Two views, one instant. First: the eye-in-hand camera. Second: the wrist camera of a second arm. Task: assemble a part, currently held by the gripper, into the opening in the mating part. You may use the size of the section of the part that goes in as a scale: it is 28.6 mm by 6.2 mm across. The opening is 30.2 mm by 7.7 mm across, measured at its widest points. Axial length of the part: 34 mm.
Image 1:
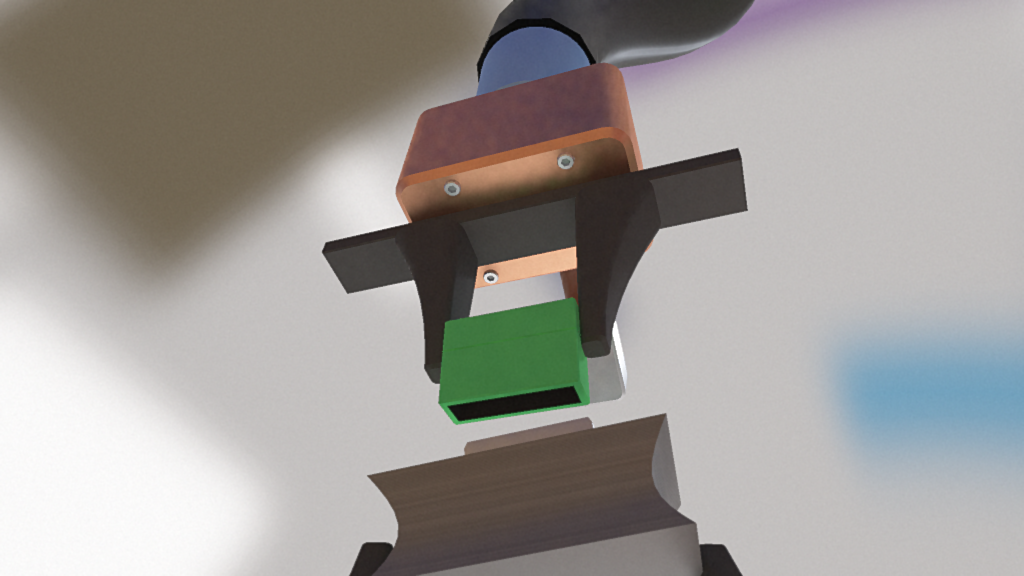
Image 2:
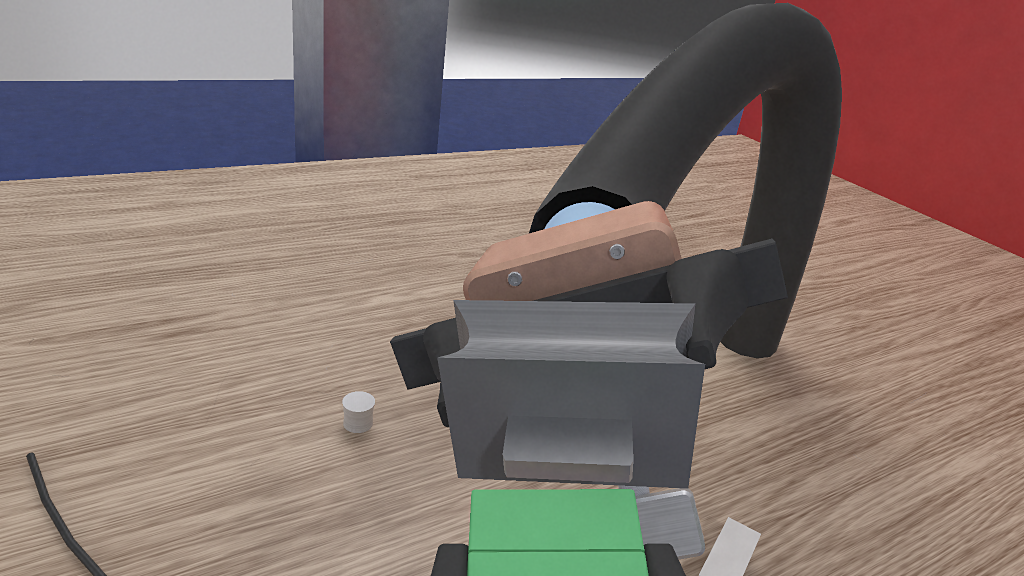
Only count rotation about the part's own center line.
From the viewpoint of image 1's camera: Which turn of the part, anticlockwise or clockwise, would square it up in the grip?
clockwise
